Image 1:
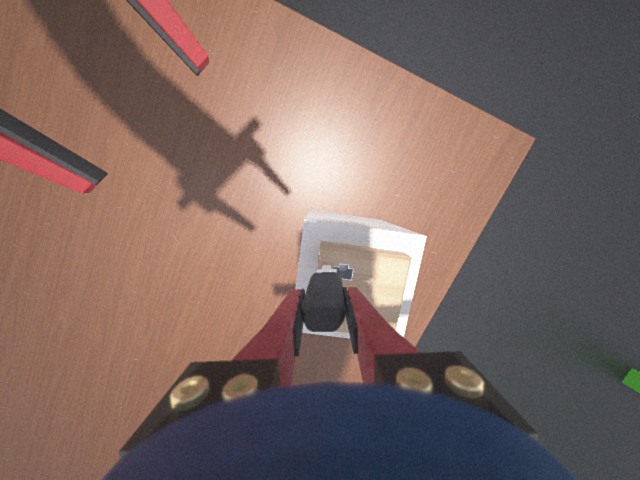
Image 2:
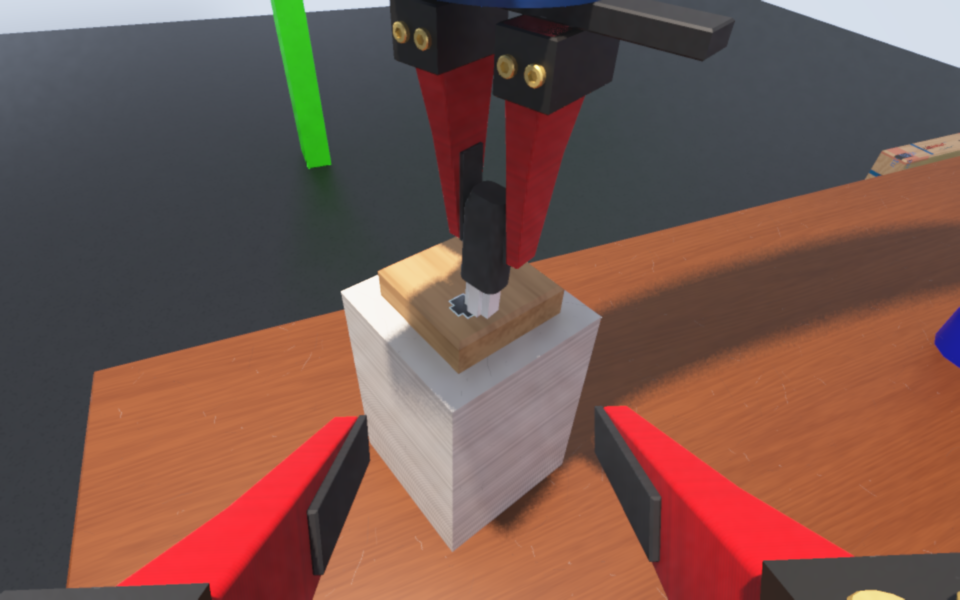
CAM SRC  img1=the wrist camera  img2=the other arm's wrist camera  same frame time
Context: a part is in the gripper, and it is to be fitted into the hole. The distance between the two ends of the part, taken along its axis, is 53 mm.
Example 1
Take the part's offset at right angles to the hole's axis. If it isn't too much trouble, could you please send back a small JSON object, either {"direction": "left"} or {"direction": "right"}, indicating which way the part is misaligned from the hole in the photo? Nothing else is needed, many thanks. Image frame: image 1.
{"direction": "left"}

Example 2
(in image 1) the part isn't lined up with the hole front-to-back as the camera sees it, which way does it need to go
back, away from the camera

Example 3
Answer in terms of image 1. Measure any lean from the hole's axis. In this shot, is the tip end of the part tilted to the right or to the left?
It's tilted to the right.

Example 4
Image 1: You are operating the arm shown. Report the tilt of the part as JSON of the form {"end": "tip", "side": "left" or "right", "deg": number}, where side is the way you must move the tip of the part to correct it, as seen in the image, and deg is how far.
{"end": "tip", "side": "left", "deg": 3}

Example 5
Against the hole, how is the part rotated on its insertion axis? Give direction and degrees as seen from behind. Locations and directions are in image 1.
Anticlockwise 10°

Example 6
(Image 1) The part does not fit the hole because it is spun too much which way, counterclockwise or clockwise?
counterclockwise
